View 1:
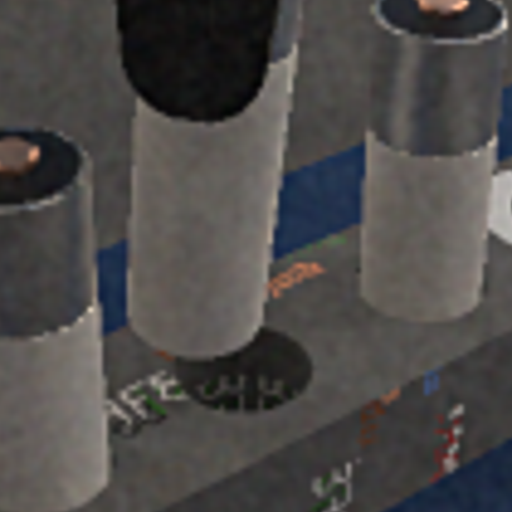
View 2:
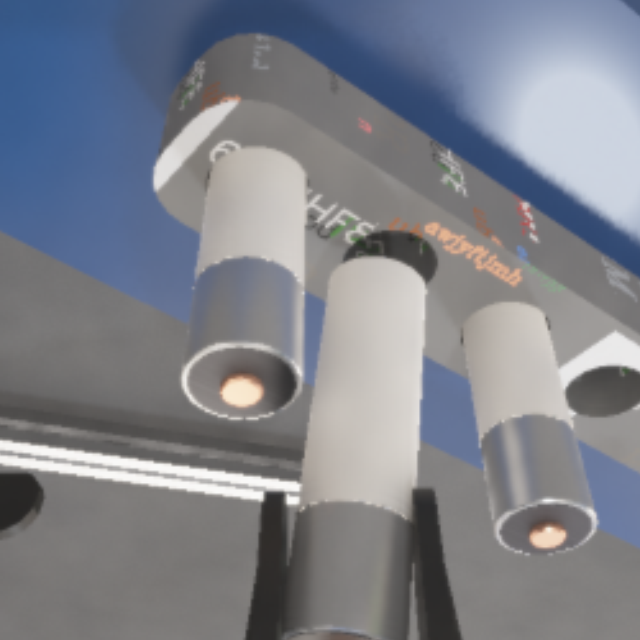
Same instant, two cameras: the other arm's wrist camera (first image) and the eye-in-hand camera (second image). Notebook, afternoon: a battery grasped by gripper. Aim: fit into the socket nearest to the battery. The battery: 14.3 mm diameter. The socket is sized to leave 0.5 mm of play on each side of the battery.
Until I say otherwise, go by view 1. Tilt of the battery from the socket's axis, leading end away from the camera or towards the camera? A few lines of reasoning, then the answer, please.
If it were straight, the battery would be seen about 54° from end-on
It's seen about 45° from end-on
Its back end leans 54 - 45 = 9° towards the camera, so its leading end points away from the camera
So: away

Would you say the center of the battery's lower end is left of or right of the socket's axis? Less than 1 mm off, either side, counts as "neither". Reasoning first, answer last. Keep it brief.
Leading end at (194, 311), socket at (243, 367)
Gap along the axis ≈ 8.7 mm
Pushed straight in, it lands at (196, 376)
Its miss has a component of 47.2 px left
Scale that way ≈ 9.25 px/mm
Offset = 47.2 / 9.25 = 5.1 mm
So: left

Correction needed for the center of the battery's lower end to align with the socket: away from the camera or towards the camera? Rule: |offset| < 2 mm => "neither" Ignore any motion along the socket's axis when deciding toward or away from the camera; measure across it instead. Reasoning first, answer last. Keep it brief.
View 1: leading end at (194, 311), socket at (243, 367)
View 2: leading end at (377, 285), socket at (389, 265)
Let g be the gap along the axis, d the offset away from view 1's camera, and s the offset to the right in view 1
s ≈ -5.1 mm
In view 1 it looks 5.9 mm out along the axis: 0.78 g + 0.62 d + 0.01 s = 5.9
In view 2 it looks -2.1 mm across the axis (right is positive): 0.99 d + 0.15 s = -2.1
Solving: g = 8.7 mm, d = -1.3 mm
So: neither

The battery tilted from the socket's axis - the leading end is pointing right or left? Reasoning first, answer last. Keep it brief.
Leading end at (194, 311)
20 mm back along its center line: (207, 164)
If it were straight, that would be at (191, 146)
The difference has a component of 16.1 px right
At about 10.33 px/mm, that's 16.1 / 10.33 = 1.6 mm
Its back end leans asin(1.6 / 20) = 5° that way, so its leading end points left
So: left
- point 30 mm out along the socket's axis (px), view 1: (243, 127)
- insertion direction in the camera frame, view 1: [-0.03, 0.80, 0.60]
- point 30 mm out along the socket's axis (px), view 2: (404, 427)
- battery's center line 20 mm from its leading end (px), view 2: (365, 406)
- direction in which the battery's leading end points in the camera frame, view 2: [0.11, -0.69, 0.72]
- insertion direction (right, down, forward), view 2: [-0.01, -0.61, 0.79]
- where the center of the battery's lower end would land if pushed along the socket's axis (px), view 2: (374, 244)

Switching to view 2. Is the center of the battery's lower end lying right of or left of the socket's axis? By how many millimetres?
2.1 mm left
